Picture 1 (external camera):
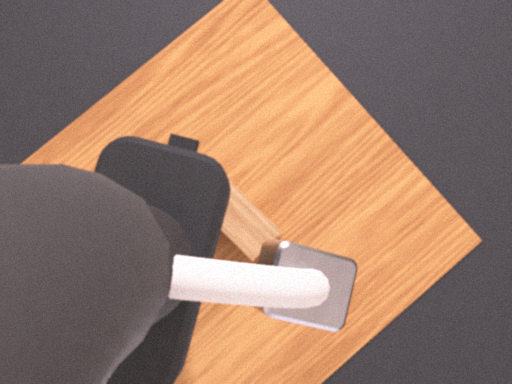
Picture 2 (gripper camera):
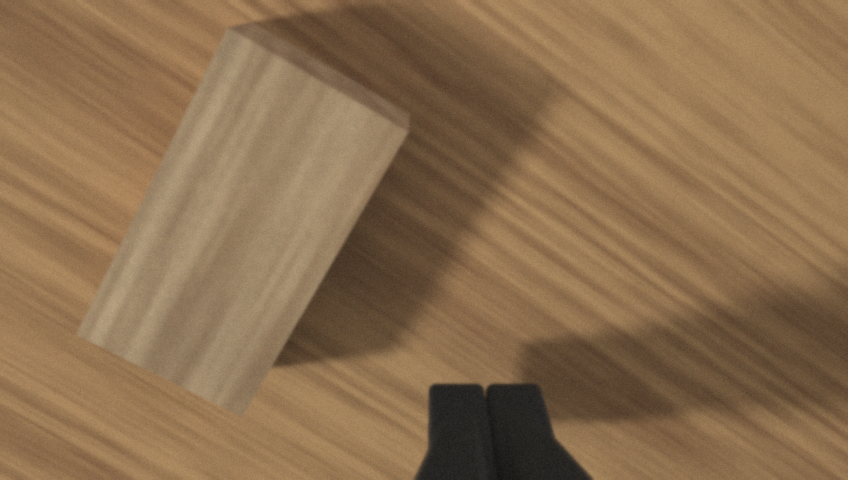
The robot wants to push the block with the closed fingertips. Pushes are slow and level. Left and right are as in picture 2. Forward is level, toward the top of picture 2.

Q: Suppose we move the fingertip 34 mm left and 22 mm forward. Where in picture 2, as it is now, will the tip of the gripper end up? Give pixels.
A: (258, 292)

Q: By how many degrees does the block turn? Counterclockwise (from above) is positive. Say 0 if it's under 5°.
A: -29

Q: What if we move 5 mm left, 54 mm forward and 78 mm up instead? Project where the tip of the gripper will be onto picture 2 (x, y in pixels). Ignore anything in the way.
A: (519, 274)

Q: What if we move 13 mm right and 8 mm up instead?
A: (578, 452)

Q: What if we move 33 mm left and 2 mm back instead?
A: (274, 437)

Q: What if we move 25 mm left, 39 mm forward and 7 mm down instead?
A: (315, 168)
